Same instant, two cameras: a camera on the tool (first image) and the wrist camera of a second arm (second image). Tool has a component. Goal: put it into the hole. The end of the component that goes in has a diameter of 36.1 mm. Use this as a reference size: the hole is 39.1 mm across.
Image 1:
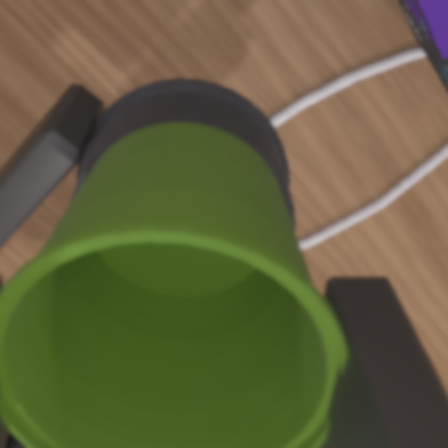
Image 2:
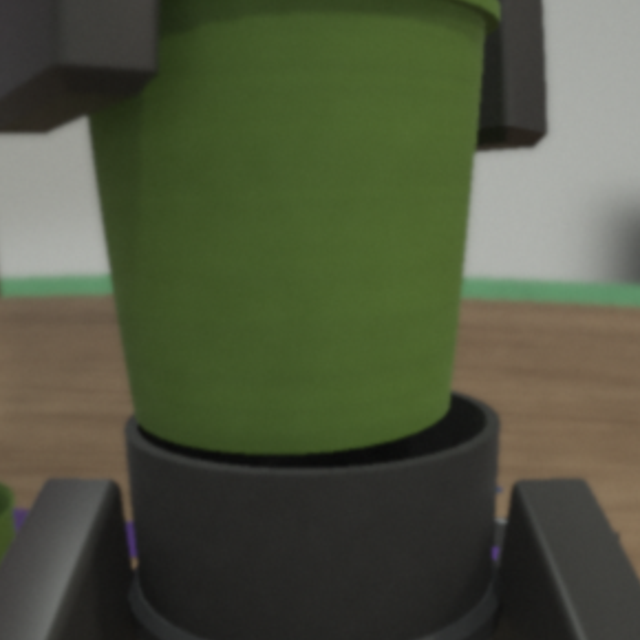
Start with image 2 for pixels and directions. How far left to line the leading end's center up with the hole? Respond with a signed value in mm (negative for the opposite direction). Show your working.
Leading end at (291, 398), hole at (312, 414)
Gap along the axis ≈ 1.2 mm
Pushed straight in, it lands at (291, 408)
Its miss has a component of 20.0 px left
Scale that way ≈ 8.8 px/mm
Offset = 20.0 / 8.8 = 2.3 mm
Answer: -2.3

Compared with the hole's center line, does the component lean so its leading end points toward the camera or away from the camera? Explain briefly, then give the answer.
If it were straight, the component would be seen about 77° from end-on
It's seen about 74° from end-on
Its tail end leans 77 - 74 = 3° toward the camera, so its leading end points away from the camera
Answer: Away

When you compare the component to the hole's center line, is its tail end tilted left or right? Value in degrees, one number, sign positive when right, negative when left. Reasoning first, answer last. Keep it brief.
Leading end at (291, 398)
30 mm back along its center line: (283, 133)
If it were straight, that would be at (285, 134)
The difference has a component of 1.7 px left
At about 9.18 px/mm, that's 1.7 / 9.18 = 0.2 mm
Its tail end leans asin(0.2 / 30) = 0° that way
Answer: 0

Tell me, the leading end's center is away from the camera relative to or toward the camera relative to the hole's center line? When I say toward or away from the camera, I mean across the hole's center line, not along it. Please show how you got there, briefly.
Image 2: leading end at (291, 398), hole at (312, 414)
Image 1: leading end at (181, 217), hole at (181, 231)
Let g be the gap along the axis, d the offset away from image 2's camera, and s the offset to the right in image 2
s ≈ -2.3 mm
In image 2 it looks 1.8 mm out along the axis: 0.97 g + 0.25 d = 1.8
In image 1 it looks -2.6 mm out along the axis: 0.48 g - 0.69 d + 0.54 s = -2.6
Solving: g = 1.1 mm, d = 2.8 mm
Answer: Away

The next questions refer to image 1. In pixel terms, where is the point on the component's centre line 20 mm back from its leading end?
(174, 282)

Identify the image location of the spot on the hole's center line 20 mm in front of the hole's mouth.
(179, 293)

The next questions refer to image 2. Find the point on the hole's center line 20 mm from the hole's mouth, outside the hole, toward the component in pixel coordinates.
(308, 234)

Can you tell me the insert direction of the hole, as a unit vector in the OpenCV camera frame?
[0.02, 0.96, 0.27]

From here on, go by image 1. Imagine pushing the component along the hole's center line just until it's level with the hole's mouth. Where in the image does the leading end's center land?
(181, 214)

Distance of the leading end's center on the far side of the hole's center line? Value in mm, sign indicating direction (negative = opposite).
-3.6

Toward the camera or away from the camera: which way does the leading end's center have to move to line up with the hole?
Away
